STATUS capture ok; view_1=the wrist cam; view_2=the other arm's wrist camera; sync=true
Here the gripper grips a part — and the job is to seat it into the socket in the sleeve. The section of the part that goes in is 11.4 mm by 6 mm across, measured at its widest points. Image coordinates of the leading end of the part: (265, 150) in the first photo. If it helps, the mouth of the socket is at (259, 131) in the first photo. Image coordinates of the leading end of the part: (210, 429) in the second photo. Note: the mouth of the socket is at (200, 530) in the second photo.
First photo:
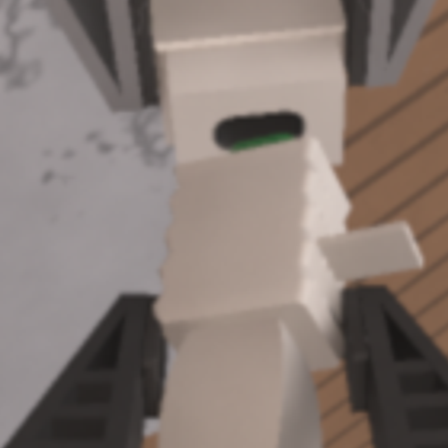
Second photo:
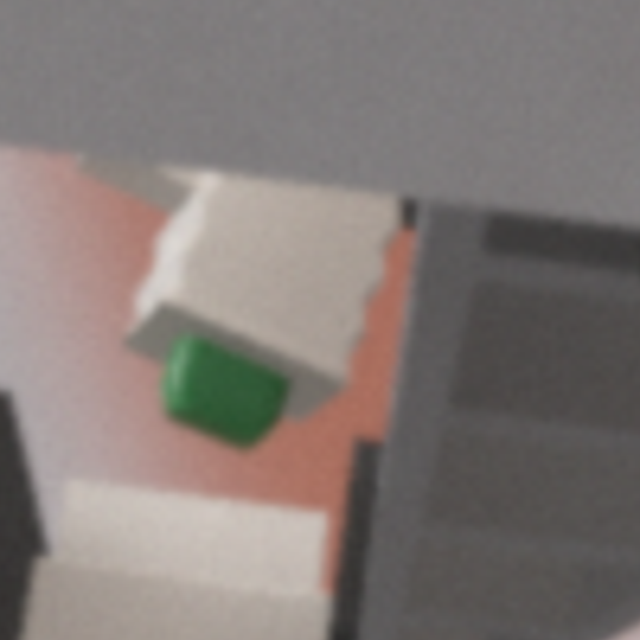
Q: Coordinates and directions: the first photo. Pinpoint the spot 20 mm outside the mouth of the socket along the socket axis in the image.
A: (277, 250)
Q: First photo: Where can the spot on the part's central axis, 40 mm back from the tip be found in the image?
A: (243, 426)
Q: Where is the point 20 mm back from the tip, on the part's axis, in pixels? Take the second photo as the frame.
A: (278, 231)
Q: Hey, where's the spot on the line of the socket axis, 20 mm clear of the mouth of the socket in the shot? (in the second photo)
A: (230, 329)
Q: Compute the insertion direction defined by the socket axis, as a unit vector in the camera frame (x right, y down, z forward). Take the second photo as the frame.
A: [-0.14, 0.97, -0.19]
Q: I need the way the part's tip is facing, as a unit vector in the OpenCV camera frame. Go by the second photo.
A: [-0.31, 0.94, -0.15]
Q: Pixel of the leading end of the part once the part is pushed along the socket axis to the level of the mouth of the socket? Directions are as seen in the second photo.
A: (198, 511)
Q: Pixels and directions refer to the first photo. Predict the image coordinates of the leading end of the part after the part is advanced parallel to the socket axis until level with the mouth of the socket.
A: (258, 105)
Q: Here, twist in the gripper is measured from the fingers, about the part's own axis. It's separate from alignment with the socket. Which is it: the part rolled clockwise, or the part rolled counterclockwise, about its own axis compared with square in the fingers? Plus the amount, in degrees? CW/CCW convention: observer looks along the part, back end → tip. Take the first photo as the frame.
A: Counterclockwise, 20 degrees
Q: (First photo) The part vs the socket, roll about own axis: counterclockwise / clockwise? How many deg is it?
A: Counterclockwise, 19 degrees
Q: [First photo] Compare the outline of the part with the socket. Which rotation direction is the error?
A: Counterclockwise
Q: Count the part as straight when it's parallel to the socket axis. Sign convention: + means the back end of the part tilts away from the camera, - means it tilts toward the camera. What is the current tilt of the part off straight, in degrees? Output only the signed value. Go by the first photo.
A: -2
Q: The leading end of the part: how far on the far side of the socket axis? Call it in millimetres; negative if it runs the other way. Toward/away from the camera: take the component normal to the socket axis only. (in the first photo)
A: -5.1
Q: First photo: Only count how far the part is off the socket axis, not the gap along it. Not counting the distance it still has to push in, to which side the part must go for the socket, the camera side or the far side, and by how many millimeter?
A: To the far side, 5.1 mm.
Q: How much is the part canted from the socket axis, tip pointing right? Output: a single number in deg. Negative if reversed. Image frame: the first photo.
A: 10
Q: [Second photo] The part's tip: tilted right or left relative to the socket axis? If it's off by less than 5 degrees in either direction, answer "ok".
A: Left
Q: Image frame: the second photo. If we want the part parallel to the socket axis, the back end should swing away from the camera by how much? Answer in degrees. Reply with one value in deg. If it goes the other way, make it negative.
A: 2
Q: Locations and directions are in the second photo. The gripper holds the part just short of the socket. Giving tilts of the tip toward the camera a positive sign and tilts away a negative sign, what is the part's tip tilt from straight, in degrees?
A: -2°
